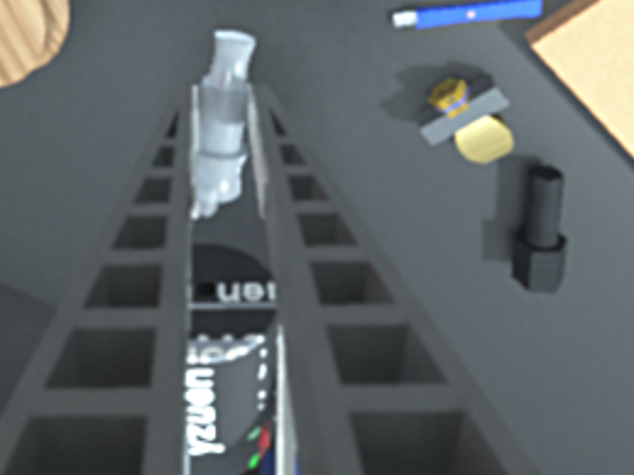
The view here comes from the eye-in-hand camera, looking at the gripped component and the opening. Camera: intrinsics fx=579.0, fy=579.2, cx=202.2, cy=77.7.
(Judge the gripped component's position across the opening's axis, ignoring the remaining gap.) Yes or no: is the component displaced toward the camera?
Yes
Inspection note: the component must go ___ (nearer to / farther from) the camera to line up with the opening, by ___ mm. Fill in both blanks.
Farther from, 2 mm
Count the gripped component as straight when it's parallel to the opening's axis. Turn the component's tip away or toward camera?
away
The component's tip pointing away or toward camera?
toward
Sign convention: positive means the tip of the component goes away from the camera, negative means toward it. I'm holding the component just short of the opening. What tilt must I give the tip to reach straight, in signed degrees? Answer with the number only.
6
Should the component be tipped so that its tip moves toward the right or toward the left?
Its tip should move toward the right.
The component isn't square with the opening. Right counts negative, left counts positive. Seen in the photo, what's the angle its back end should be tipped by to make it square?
10°
